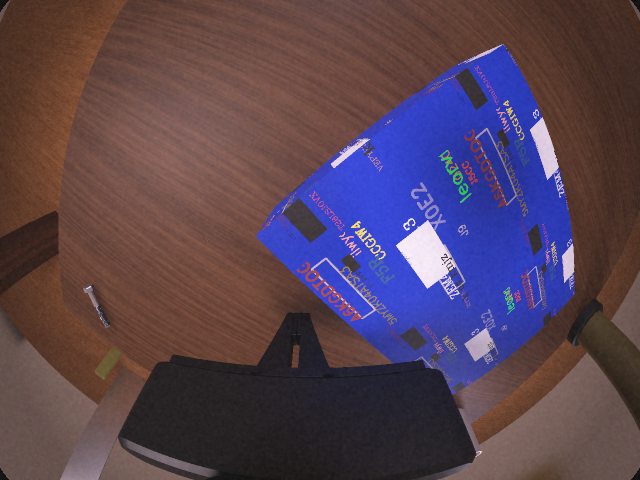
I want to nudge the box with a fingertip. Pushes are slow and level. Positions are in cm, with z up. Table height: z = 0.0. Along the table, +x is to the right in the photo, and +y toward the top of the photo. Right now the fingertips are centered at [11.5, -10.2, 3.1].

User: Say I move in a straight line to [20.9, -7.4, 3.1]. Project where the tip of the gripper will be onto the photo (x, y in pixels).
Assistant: [443, 277]

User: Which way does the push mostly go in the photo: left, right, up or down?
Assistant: right

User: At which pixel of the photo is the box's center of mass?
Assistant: [470, 261]

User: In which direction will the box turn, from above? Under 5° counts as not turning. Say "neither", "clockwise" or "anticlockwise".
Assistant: neither

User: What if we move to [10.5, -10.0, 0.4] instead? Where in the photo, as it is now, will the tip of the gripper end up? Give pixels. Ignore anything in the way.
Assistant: [287, 292]

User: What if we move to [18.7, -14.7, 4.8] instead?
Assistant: [399, 373]
